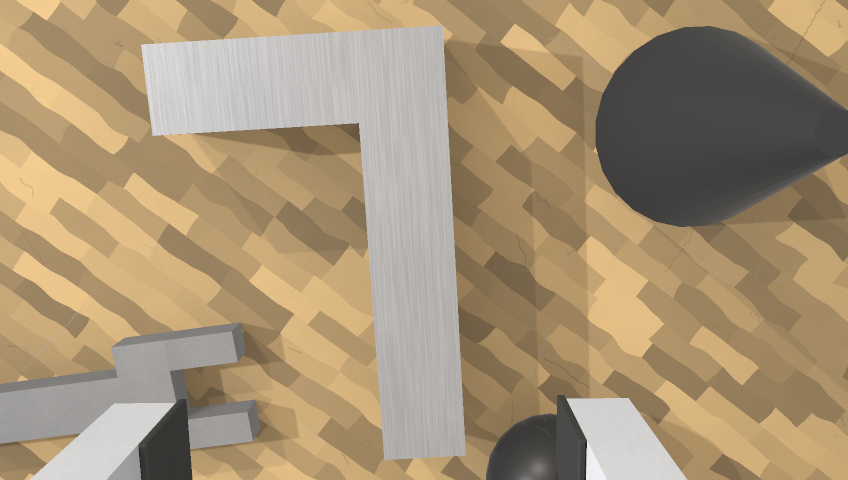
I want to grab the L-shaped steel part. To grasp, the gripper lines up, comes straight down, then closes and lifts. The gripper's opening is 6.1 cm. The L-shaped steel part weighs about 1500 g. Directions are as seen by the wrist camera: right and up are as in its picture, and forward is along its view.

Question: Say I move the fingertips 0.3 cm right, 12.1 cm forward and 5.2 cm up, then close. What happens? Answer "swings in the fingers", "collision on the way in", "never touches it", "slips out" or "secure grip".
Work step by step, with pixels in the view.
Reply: Open fingertips: (320, 188) and (498, 186)
Their height above the table: 1.2 cm
Way in: clear.
The fingers overlap it by 2.2 cm from their tips.
Width at the pads: 2.7 cm
Once gripped, the pads press on it head-on.
Weight: about 1500 g
Center of mass: (367, 196), 1.4 cm horizontally from the middle of where it's gripped
The pads can hold that.
Answer: secure grip

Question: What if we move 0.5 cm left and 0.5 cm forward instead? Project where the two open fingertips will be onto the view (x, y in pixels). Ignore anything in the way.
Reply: (171, 437) and (521, 433)

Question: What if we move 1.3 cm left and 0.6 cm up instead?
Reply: (113, 410) and (478, 406)

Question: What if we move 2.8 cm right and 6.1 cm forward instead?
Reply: (381, 375) and (619, 372)

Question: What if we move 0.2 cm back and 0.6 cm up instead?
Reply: (185, 415) and (558, 411)
